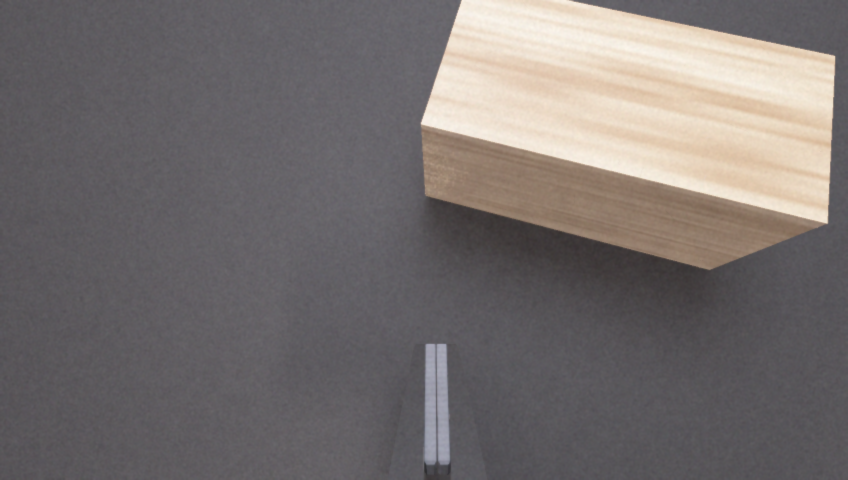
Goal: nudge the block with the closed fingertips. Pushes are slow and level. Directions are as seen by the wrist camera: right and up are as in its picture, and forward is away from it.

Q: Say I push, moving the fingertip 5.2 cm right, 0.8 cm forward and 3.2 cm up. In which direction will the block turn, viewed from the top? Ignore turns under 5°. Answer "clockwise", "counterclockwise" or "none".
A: counterclockwise

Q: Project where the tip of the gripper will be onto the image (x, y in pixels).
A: (650, 209)

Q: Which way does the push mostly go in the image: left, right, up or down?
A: right

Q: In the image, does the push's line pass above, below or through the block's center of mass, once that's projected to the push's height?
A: Below it

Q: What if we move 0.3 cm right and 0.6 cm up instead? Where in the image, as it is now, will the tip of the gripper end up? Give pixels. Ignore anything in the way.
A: (449, 322)
